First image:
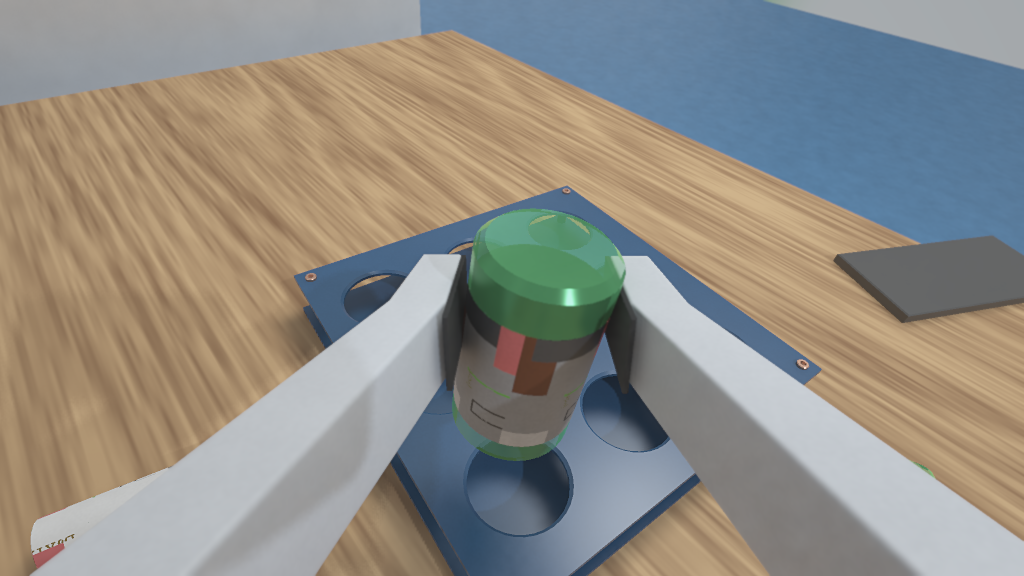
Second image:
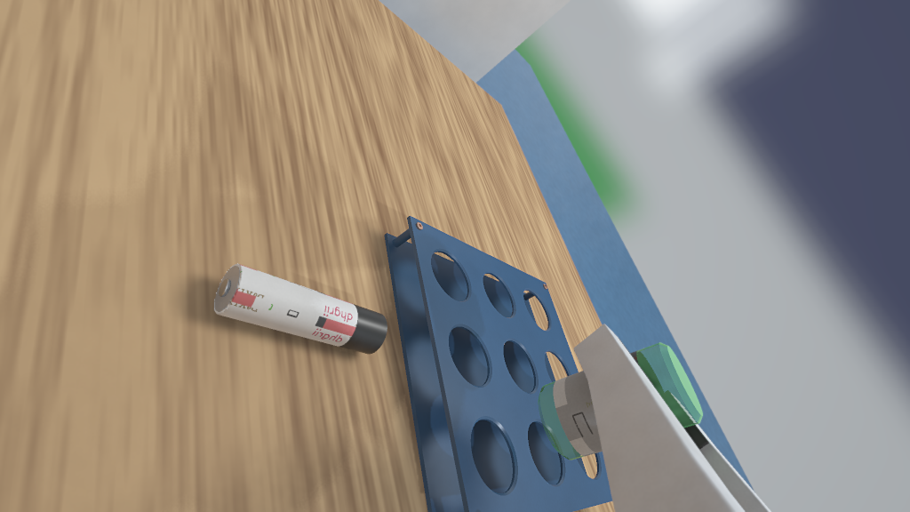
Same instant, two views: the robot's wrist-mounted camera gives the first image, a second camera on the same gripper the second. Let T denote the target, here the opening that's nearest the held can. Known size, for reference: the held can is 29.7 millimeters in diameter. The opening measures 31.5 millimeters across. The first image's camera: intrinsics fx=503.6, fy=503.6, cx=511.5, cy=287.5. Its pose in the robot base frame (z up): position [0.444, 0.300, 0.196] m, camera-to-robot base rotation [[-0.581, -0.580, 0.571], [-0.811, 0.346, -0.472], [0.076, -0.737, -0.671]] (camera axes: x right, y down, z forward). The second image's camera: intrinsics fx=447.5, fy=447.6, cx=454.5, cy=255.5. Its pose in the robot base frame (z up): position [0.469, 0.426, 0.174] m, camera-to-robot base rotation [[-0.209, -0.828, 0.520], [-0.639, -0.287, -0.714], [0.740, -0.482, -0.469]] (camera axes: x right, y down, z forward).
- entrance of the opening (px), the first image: (518, 479)
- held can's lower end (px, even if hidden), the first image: (509, 412)
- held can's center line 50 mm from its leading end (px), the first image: (549, 255)
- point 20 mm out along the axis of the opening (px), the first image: (524, 444)
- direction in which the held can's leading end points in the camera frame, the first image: [-0.16, 0.76, 0.63]
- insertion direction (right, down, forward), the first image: [-0.08, 0.74, 0.67]
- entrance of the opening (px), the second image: (495, 454)
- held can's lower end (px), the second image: (554, 422)
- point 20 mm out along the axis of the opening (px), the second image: (532, 441)
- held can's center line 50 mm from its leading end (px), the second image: (677, 381)
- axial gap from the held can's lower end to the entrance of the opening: 35.0 mm
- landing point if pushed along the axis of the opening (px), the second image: (487, 446)
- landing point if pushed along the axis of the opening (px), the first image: (501, 478)
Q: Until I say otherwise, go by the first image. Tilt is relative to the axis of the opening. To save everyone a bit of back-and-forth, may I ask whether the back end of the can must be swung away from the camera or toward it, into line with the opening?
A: Toward
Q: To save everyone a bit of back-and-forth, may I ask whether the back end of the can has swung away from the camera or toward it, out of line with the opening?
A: Away
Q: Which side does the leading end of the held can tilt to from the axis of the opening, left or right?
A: left
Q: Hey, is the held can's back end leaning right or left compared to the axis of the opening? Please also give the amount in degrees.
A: right, 4.3°
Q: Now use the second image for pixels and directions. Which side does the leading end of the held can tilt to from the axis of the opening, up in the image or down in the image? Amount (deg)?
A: up, 1.5°
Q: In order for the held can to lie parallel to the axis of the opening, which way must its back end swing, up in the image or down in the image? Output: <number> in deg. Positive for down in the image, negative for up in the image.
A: -1.5
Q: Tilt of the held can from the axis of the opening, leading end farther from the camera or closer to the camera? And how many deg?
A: closer, 5.1°
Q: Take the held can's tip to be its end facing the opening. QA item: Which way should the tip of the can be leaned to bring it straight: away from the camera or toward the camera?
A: The tip should be leaned 5.1° away from the camera.
